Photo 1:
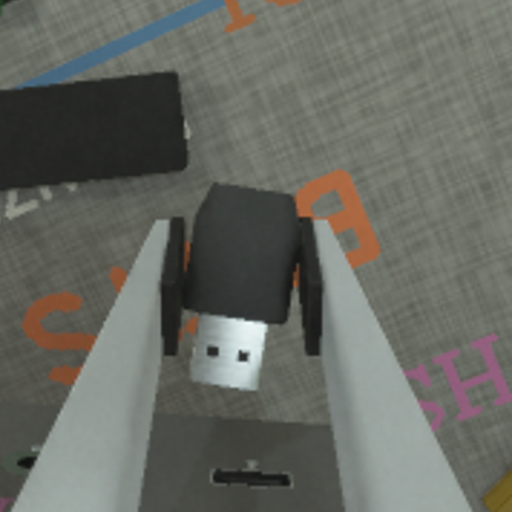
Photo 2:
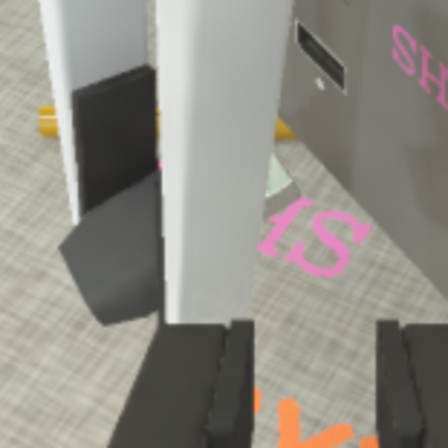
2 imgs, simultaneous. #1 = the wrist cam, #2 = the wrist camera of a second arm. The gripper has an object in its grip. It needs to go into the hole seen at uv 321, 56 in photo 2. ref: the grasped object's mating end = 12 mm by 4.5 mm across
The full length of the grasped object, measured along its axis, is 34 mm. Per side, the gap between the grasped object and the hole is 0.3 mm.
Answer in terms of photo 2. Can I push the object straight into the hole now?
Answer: No. Swing the object's rear end 5.0° up in the image and 13.9° closer to the camera, pivoting on its tip. Turn it 2.2° clockwise, as seen from its rear end. Shift the object 11.6 mm up in the image and 4.4 mm closer to the camera. Then slide it straight in.
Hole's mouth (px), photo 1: (251, 478)
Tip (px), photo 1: (222, 385)
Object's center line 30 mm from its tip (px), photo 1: (250, 212)
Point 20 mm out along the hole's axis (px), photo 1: (259, 363)
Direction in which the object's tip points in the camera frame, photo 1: [-0.16, 0.99, 0.01]
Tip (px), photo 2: (280, 163)
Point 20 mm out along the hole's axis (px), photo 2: (204, 111)
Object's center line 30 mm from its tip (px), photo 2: (104, 271)
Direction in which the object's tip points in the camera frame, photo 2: [0.85, -0.51, 0.13]
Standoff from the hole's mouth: 11.6 mm
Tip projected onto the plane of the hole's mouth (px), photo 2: (345, 130)
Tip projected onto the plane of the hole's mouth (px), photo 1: (218, 448)

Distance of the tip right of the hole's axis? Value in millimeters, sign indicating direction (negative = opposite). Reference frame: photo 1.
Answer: -5.8

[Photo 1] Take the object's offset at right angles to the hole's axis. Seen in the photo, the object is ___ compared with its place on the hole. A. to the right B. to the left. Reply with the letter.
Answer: B

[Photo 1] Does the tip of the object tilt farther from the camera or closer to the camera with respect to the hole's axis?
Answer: Closer

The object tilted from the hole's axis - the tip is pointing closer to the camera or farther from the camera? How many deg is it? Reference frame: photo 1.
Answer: Closer, 13.8°
